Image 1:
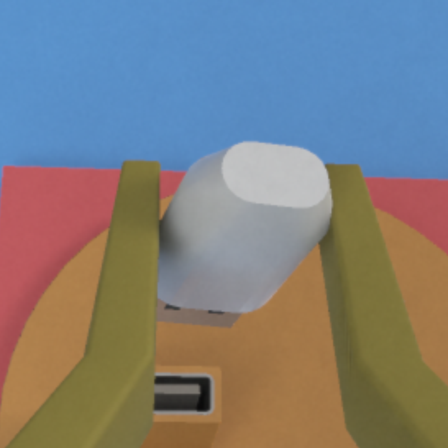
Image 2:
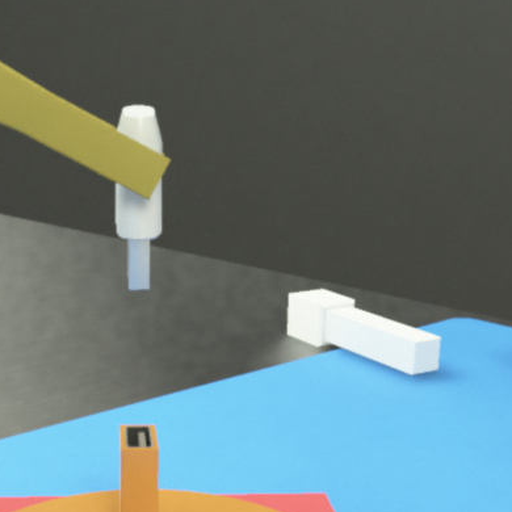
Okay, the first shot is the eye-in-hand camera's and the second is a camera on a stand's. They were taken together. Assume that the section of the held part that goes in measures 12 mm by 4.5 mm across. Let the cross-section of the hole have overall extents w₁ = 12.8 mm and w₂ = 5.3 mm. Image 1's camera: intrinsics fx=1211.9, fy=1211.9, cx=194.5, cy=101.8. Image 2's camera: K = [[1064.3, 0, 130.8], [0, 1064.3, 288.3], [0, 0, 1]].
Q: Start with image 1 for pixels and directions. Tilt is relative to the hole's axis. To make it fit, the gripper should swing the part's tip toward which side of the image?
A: Right
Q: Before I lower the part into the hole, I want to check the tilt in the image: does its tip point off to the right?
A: No
